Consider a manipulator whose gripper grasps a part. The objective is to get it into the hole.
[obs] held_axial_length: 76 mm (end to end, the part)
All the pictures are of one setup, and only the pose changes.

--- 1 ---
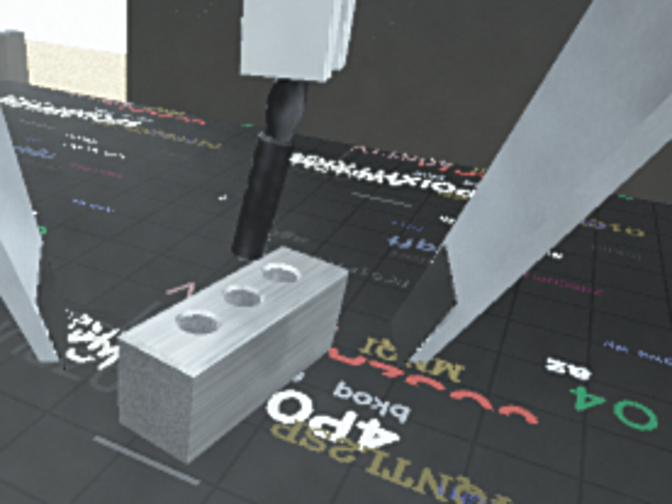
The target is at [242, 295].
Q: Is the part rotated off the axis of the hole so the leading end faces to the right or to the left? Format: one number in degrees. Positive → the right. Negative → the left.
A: -7
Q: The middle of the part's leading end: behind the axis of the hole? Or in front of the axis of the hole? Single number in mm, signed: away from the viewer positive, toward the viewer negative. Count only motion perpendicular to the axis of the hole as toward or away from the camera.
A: 2.8
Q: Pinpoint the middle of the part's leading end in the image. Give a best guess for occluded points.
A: [246, 255]

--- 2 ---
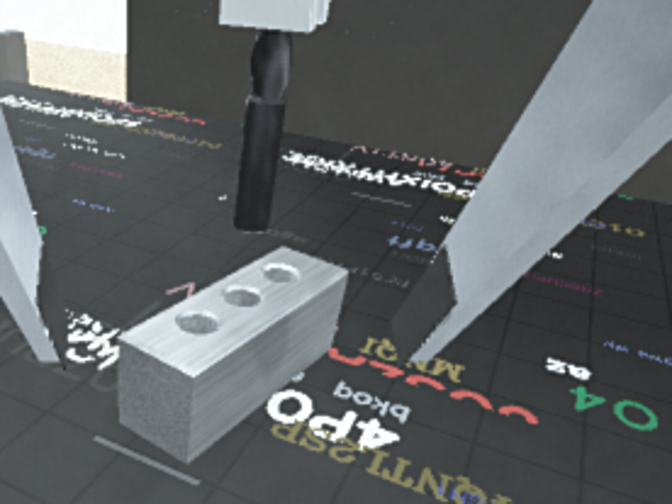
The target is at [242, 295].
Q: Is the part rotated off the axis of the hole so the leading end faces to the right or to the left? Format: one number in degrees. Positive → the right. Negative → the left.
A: 0
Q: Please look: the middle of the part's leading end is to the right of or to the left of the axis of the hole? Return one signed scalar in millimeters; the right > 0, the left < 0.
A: 0.0
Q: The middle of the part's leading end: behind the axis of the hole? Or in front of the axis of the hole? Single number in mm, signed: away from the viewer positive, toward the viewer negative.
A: 0.0
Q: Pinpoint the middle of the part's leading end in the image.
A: [250, 228]

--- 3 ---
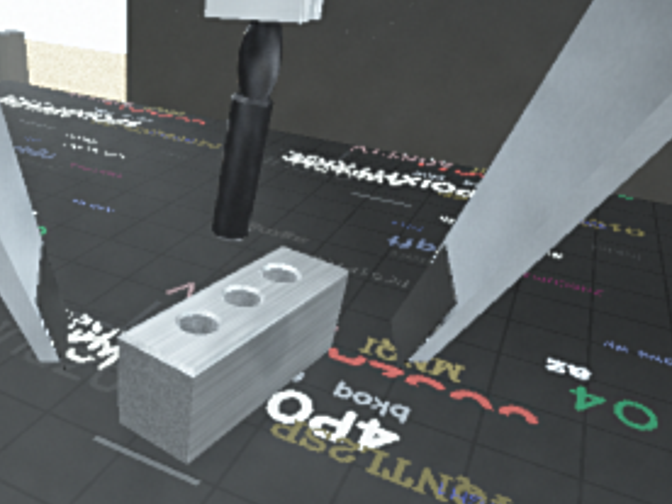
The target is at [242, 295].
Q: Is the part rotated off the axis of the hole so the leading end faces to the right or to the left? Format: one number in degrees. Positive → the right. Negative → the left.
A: -4
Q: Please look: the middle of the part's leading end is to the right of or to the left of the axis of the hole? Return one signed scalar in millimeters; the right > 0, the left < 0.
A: -5.6
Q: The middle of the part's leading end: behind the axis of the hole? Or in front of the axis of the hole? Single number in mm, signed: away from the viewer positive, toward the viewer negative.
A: -10.3
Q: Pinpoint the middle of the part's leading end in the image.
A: [229, 234]

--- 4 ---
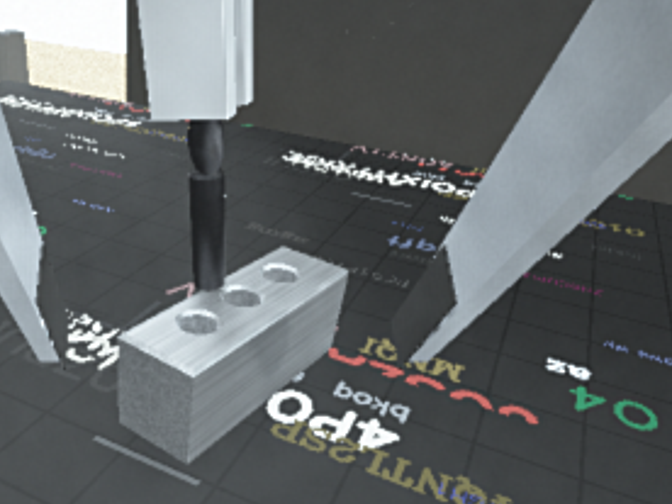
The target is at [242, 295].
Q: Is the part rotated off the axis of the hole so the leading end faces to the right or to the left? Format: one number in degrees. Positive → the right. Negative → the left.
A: 6
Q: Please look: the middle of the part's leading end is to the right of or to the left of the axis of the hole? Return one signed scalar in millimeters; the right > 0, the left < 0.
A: -10.1
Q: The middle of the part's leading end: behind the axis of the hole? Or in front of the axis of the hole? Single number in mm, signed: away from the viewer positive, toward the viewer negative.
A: 2.3
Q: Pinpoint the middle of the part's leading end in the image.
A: [209, 285]

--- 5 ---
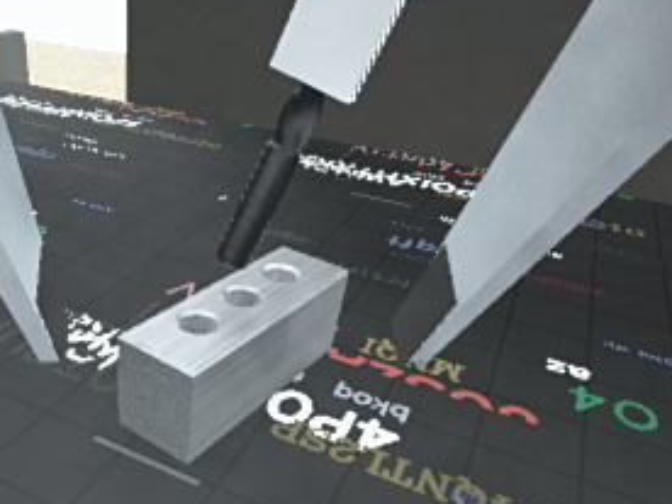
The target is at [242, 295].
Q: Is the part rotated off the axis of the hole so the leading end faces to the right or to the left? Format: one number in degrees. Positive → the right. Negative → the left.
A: -19
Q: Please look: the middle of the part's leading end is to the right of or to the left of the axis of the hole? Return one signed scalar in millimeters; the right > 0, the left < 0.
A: -4.5
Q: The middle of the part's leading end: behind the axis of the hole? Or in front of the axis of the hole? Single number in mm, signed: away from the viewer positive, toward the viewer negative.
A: -2.5
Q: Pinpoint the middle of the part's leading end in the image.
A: [230, 263]

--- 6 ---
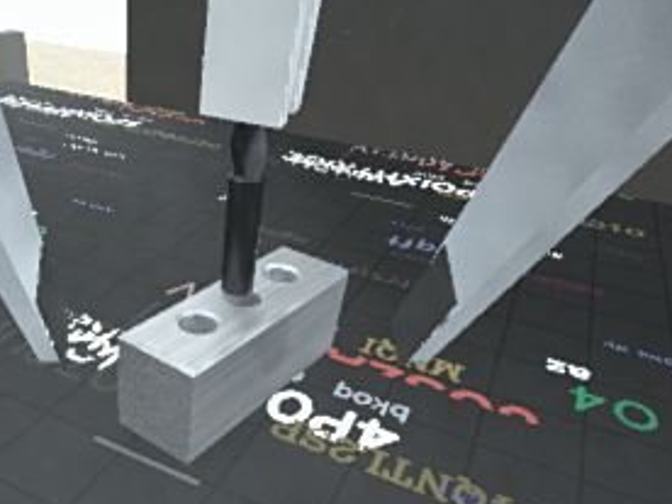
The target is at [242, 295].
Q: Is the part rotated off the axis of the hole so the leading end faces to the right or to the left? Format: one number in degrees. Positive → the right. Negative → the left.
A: 2
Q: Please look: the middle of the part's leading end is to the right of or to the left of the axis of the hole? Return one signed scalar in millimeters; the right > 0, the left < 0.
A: -1.8
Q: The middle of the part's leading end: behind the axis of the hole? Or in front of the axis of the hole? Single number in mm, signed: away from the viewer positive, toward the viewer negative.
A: -1.4
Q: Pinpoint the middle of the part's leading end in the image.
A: [236, 290]

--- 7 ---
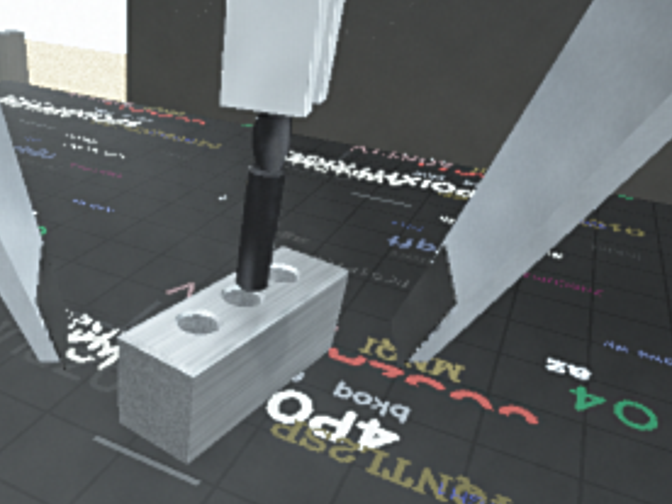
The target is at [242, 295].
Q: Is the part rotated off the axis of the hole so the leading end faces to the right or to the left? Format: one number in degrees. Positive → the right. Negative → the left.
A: 0
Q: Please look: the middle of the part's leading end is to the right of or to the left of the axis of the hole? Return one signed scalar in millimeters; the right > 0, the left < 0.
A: 2.3
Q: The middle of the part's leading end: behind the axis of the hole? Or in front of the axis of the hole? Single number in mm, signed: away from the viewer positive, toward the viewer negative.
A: -3.8
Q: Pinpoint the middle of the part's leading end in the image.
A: [251, 286]

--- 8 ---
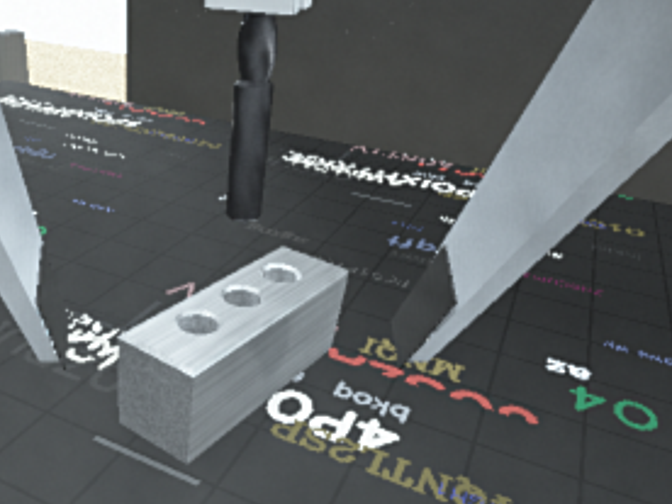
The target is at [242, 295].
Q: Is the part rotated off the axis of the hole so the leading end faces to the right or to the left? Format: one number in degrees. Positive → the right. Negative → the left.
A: 2
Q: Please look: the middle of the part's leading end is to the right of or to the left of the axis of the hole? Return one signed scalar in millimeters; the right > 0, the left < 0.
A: -2.5
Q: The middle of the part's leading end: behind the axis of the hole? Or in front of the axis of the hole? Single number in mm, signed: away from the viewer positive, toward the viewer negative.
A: 0.6
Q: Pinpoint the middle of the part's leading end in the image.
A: [242, 217]
